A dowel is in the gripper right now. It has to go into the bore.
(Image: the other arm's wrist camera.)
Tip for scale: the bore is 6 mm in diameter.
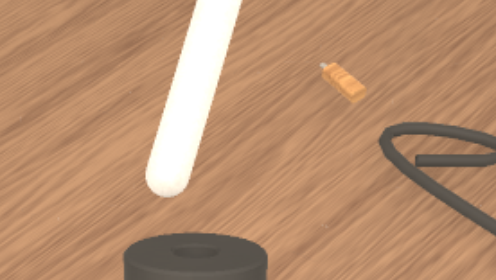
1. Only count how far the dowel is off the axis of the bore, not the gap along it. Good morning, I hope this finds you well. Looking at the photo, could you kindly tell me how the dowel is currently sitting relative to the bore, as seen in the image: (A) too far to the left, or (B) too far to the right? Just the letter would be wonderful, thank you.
A

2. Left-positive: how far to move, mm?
-4.4 mm

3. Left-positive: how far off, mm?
4.4 mm

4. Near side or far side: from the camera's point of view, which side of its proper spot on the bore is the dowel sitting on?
Far side

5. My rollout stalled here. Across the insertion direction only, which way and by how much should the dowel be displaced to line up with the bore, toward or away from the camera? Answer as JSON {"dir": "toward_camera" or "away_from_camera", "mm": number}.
{"dir": "toward_camera", "mm": 3.3}

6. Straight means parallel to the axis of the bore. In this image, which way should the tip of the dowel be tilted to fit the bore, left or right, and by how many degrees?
Right, 16 degrees

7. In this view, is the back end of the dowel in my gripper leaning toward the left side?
No

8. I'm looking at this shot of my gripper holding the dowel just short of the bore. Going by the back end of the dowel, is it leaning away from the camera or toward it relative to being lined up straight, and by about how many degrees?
Away from the camera, 25°

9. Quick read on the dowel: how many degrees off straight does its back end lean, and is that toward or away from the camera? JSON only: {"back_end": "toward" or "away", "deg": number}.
{"back_end": "away", "deg": 25}
